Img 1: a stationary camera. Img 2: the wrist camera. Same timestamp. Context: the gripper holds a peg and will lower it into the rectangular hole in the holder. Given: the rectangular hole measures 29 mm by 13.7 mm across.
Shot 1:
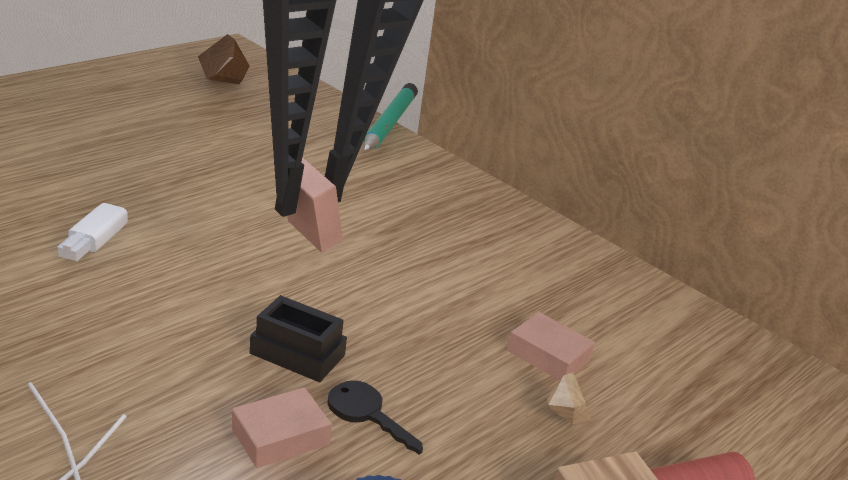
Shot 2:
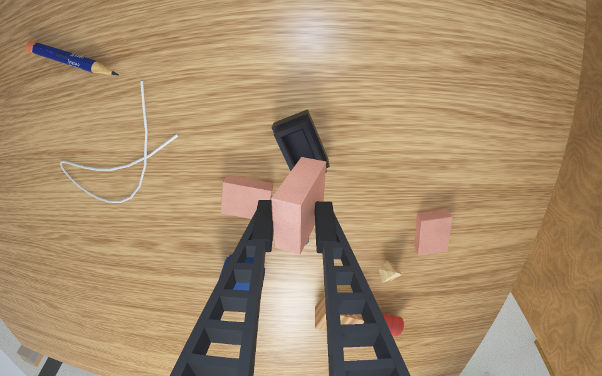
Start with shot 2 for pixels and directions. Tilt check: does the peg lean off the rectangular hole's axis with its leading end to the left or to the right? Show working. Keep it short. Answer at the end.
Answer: Leading end at [313, 182]
30 mm back along its center line: [292, 218]
If it were straight, that would be at [313, 215]
The difference has a component of 21.1 px to the left
At about 2.34 px/mm, that's 21.1 / 2.34 = 9.0 mm
Its back end leans asin(9.0 / 30) = 17° that way, so its leading end points to the right
So: Right
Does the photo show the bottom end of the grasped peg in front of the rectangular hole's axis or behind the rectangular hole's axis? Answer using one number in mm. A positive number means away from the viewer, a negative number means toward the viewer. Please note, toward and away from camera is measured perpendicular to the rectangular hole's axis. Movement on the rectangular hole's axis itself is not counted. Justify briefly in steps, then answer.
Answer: Shot 2: leading end at [313, 182], rectangular hole at [300, 153]
Shot 1: leading end at [315, 231], rectangular hole at [300, 317]
Let g be the gap along the axis, d the offset away from shot 2's camera, and s the offset to the right in shot 2
s ≈ 7.7 mm
In shot 2 it looks 14.0 mm out along the axis: 0.37 g + 0.93 d - 0.05 s = 14.0
In shot 1 it looks 42.1 mm out along the axis: 0.8 g - 0.47 d + 0.36 s = 42.1
Solving: g = 47.2 mm, d = -3.3 mm
So: -3.3
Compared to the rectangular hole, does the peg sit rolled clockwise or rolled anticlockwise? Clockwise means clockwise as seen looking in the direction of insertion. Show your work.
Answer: Across its leading end, its midline runs from [302, 180] to [324, 184]
Matched to the rectangular hole, that would run from [303, 184] to [323, 180]
So it's rolled about 24° clockwise
So: Clockwise
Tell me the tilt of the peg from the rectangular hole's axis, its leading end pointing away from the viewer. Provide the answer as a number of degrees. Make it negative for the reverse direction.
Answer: -7
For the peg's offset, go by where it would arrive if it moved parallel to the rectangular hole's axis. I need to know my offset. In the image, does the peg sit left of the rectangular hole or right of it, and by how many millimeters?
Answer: Right of it, 7.7 mm
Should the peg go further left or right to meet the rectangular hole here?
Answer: left
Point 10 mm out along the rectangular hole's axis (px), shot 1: [301, 301]
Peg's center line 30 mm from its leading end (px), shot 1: [308, 187]
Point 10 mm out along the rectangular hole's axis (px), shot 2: [300, 159]
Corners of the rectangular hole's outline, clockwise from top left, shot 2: [282, 138], [302, 130], [318, 169], [299, 176]
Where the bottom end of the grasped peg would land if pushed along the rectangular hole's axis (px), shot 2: [312, 149]
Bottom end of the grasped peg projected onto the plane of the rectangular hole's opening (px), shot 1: [308, 309]
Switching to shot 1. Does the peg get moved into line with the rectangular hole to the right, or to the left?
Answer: left
